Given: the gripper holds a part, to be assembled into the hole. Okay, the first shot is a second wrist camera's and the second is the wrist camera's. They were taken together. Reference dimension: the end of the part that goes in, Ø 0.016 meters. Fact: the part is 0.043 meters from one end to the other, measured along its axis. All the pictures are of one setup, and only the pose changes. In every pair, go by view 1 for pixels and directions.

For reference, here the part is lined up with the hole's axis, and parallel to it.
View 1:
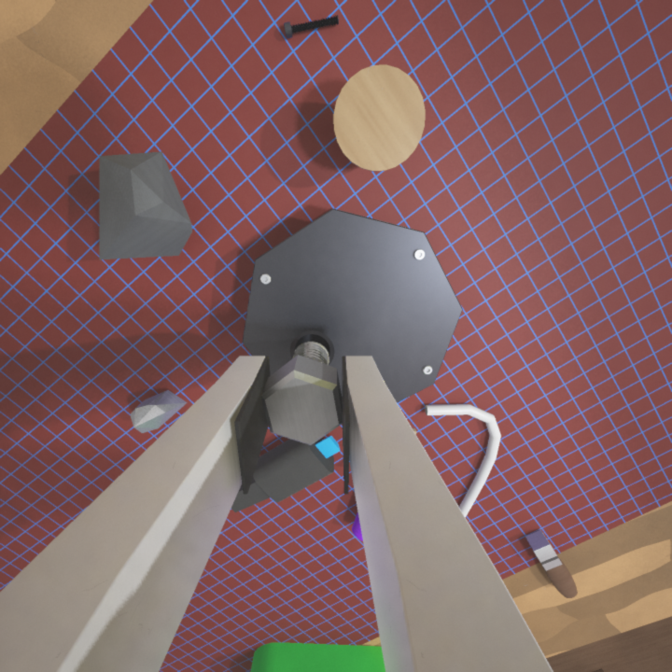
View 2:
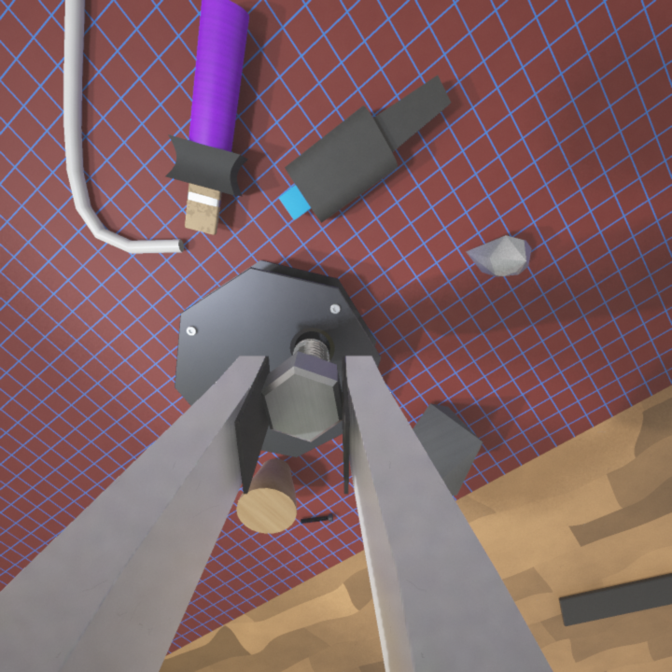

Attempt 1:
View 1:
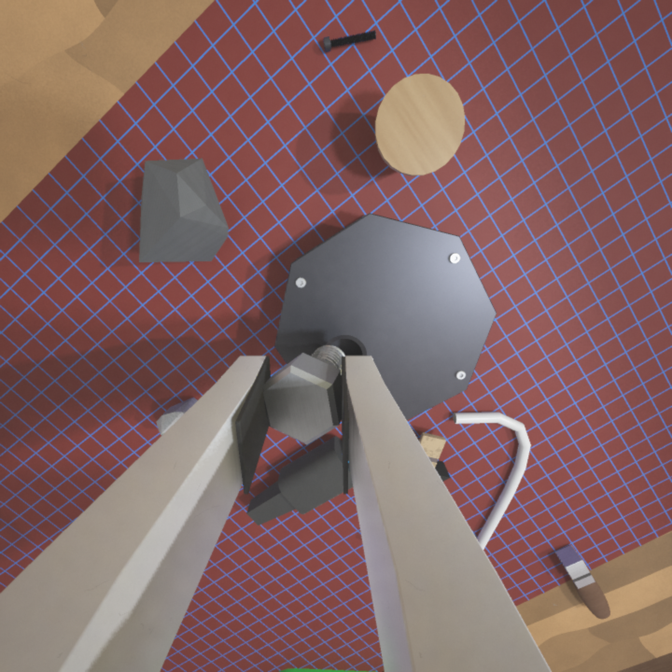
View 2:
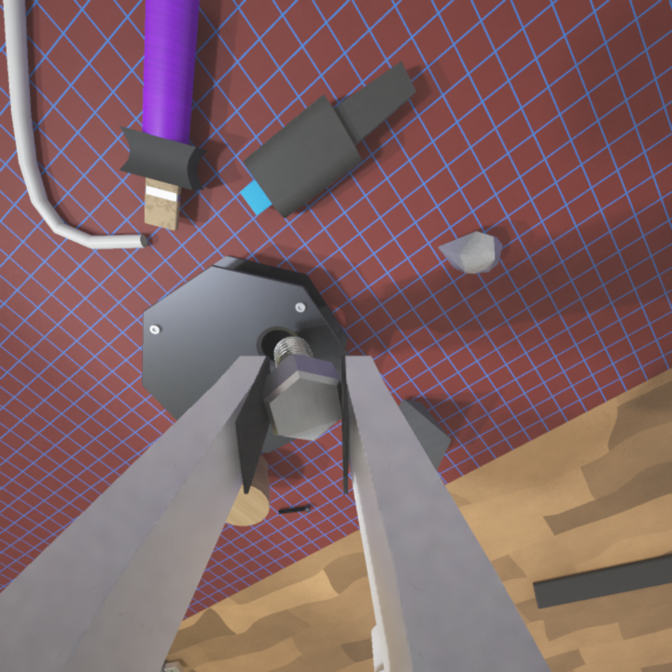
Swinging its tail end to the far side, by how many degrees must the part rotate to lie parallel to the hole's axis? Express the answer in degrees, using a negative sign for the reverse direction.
1

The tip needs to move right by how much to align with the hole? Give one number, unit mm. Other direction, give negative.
6.6

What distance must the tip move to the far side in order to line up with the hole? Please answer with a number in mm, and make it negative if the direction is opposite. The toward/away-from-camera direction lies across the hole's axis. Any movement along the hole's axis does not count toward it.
-0.2
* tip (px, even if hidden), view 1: [329, 361]
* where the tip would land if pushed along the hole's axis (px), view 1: [330, 356]

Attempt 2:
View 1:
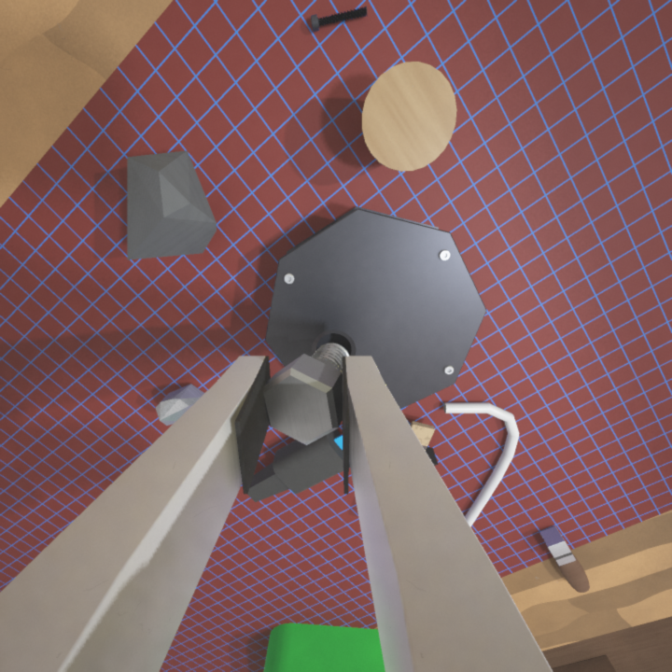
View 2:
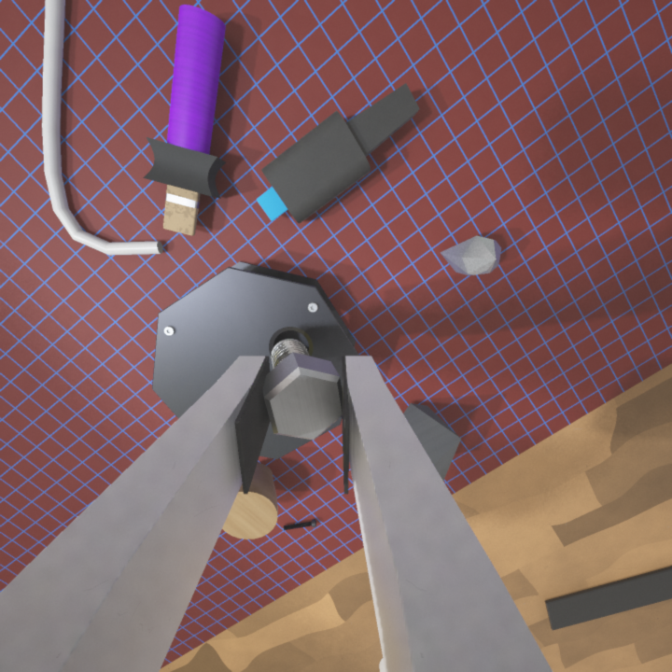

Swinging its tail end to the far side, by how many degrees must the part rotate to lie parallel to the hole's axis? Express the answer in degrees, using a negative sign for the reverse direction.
2

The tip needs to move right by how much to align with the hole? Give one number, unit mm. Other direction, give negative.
0.0

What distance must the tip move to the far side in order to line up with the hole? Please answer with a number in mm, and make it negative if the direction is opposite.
0.0
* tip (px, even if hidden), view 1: [333, 359]
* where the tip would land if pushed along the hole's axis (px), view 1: [333, 350]

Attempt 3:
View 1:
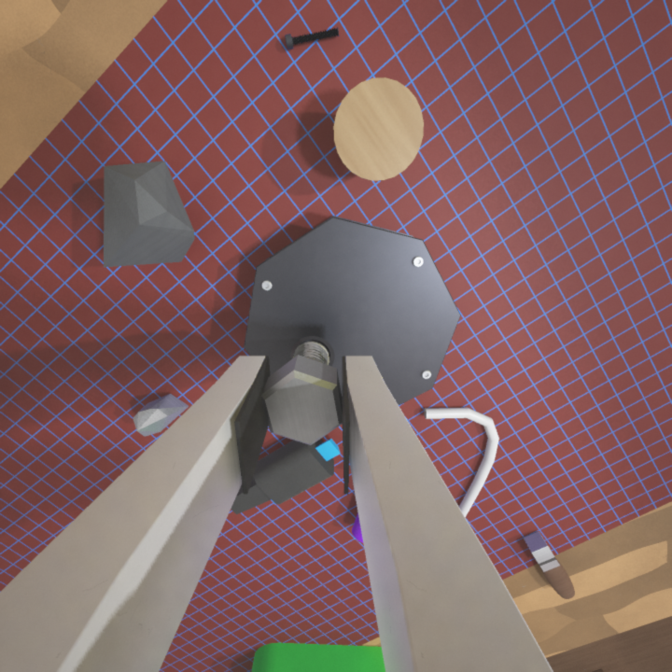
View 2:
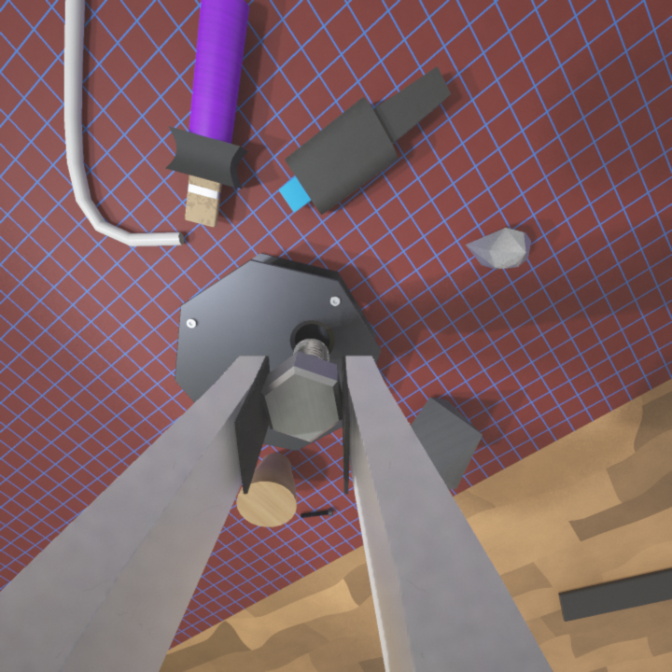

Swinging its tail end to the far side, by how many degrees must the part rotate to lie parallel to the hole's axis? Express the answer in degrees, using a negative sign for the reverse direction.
0

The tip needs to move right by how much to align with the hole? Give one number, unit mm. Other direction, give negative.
0.6

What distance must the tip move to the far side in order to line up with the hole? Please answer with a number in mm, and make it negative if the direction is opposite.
3.0
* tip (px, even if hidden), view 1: [311, 357]
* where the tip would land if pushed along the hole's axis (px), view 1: [312, 350]
